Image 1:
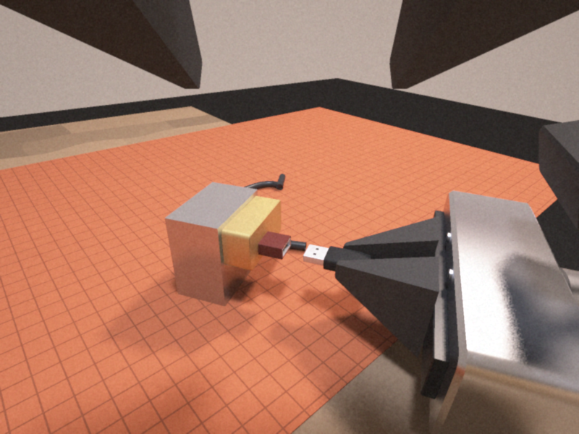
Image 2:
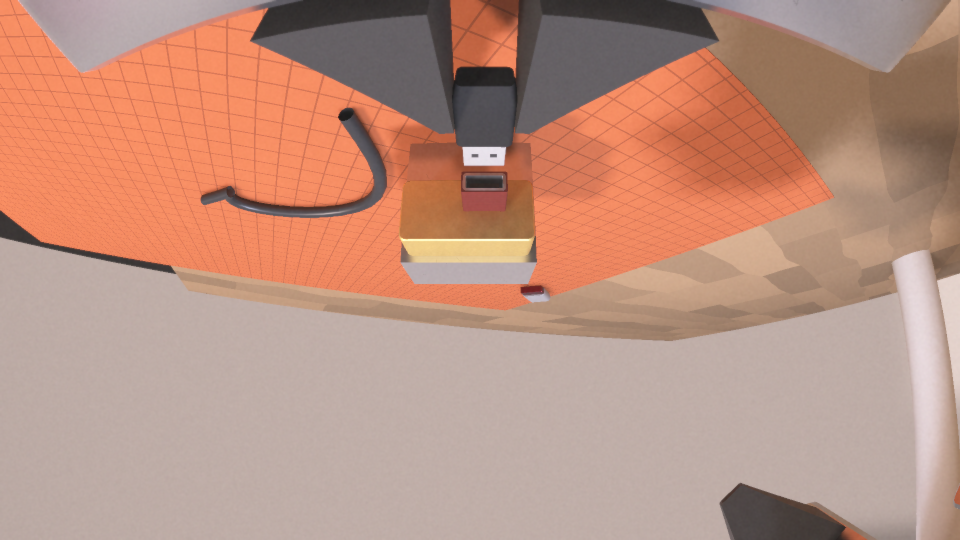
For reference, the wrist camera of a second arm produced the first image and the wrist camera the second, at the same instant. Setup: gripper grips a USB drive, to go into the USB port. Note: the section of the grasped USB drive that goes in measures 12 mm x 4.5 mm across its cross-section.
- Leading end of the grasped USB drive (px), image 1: (306, 252)
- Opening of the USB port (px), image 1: (286, 247)
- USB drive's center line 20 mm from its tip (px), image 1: (340, 260)
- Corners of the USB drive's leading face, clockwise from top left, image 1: (309, 244), (309, 250), (302, 261), (303, 255)
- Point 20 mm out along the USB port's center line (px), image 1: (319, 254)
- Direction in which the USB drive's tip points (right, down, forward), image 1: [-0.95, -0.17, 0.27]
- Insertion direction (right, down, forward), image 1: [-0.95, -0.17, 0.27]
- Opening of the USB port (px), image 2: (484, 181)
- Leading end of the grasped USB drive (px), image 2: (484, 159)
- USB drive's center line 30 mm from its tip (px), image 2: (484, 93)
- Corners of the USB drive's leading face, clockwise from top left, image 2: (464, 153), (503, 153), (504, 166), (463, 166)
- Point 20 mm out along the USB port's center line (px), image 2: (484, 147)
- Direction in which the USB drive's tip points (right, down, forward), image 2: [-0.01, 0.29, 0.96]
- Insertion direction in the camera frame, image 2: [0.00, 0.29, 0.96]
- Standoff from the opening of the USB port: 12.0 mm
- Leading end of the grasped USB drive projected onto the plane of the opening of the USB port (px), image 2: (484, 179)
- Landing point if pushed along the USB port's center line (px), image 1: (286, 248)
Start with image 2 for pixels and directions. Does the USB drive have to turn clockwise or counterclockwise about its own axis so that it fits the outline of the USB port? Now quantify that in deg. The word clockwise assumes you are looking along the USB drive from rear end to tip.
0.0°
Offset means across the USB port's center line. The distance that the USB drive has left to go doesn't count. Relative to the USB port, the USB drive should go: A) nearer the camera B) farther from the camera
A
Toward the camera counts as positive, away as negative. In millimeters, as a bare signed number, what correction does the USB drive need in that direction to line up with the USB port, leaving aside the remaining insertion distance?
1.0
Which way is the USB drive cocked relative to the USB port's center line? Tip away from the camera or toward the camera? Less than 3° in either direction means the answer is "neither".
neither
